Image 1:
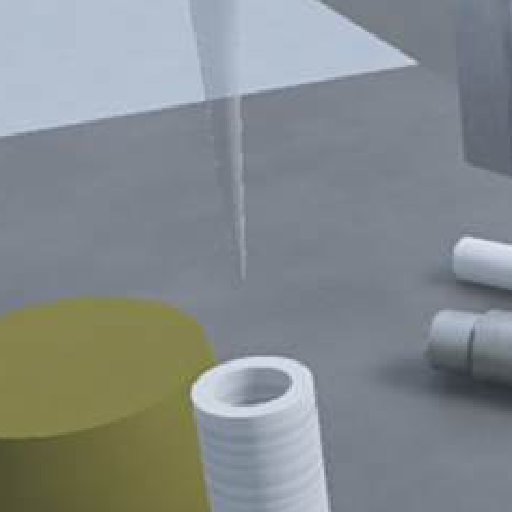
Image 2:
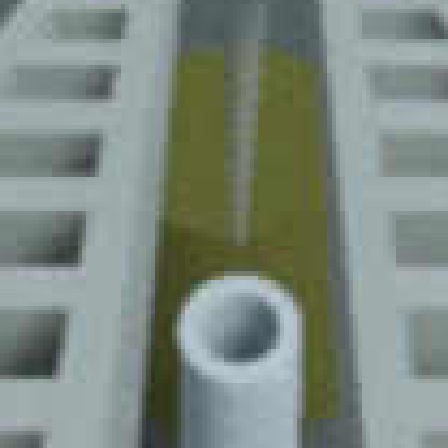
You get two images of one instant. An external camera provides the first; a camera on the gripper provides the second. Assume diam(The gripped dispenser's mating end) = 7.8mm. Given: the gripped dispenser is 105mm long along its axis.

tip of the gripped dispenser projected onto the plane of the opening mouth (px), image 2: [237, 336]
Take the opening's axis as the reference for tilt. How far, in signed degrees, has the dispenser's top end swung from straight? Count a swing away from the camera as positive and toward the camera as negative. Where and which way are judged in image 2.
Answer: -2°
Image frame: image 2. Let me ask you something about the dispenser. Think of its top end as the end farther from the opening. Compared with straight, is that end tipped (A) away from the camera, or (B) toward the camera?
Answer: B
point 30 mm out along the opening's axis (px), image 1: [227, 213]
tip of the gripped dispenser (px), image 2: [237, 236]
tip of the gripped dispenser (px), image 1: [240, 275]
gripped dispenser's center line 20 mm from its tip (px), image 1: [228, 153]
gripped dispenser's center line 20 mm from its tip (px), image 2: [240, 134]
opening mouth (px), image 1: [252, 386]
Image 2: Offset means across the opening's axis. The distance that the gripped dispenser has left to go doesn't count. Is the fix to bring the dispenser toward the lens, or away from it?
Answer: Away from the lens, 1.8 mm.
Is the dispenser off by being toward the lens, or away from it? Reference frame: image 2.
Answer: Toward the lens, 1.8 mm.
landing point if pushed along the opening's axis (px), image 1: [256, 390]
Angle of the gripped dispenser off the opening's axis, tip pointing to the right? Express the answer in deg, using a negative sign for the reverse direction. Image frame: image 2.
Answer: -1
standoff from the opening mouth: 20.3 mm
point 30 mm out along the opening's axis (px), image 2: [240, 176]
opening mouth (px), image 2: [239, 326]
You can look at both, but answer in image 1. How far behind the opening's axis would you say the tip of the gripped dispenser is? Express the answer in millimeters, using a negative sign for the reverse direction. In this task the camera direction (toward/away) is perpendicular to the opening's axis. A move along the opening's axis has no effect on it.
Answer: -1.7
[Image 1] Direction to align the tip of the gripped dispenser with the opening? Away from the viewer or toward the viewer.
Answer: away
